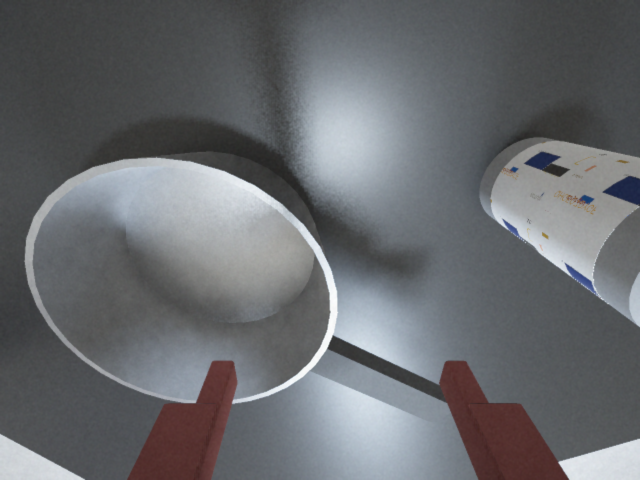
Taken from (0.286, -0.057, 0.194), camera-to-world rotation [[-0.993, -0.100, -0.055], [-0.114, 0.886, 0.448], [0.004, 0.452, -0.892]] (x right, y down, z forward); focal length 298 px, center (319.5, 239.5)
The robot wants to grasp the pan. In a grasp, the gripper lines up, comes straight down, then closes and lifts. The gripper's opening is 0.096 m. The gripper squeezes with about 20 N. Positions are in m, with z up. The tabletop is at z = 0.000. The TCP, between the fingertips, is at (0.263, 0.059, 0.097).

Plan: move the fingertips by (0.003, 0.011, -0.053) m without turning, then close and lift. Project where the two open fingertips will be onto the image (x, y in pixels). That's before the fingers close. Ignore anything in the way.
(252, 313) and (402, 313)

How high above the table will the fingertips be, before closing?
0.044 m

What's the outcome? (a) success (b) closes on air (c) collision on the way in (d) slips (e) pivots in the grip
e

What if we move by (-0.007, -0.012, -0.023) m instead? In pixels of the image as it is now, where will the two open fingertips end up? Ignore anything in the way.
(259, 319) and (444, 319)

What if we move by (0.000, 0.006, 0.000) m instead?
(236, 380) and (437, 380)
